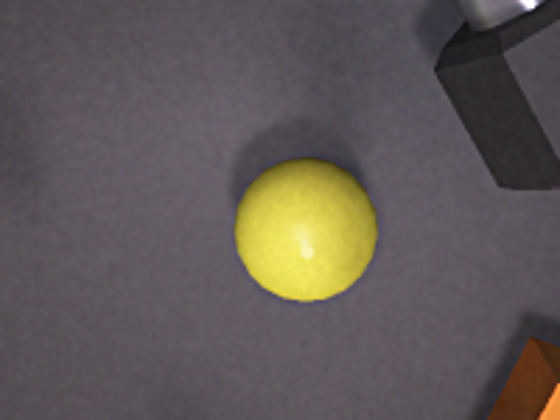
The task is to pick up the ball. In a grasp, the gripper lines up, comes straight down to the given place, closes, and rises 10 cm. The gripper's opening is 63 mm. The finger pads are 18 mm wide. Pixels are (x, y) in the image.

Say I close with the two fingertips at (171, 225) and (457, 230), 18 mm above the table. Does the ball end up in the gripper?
Yes.
